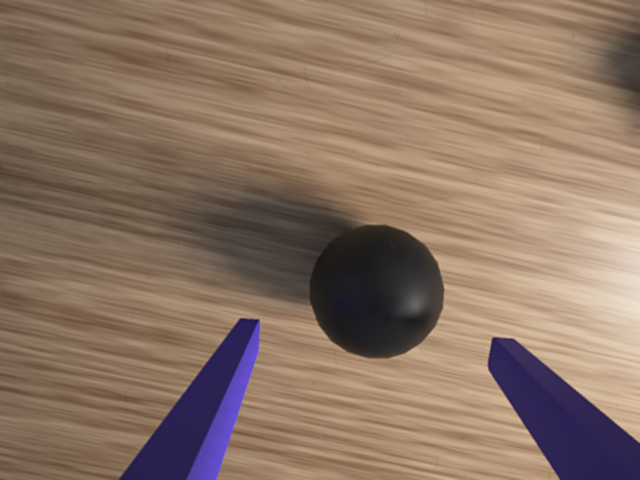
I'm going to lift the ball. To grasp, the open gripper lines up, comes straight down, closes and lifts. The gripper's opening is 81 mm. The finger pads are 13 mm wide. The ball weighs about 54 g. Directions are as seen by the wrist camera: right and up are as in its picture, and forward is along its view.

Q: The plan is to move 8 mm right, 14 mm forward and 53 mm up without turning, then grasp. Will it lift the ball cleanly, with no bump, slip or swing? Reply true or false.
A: false

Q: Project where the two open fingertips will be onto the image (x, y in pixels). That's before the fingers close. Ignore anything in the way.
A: (285, 189) and (495, 204)

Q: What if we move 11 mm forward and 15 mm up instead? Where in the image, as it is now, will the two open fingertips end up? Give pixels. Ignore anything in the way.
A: (264, 287) and (477, 303)

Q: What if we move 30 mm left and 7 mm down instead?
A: (175, 352) and (405, 369)

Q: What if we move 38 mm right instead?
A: (367, 334) and (598, 351)

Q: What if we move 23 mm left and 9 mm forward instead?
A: (201, 328) and (417, 344)

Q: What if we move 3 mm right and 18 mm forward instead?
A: (274, 323) and (478, 338)

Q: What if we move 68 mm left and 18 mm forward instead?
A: (96, 323) and (299, 338)

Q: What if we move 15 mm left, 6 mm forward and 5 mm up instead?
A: (222, 316) and (442, 333)
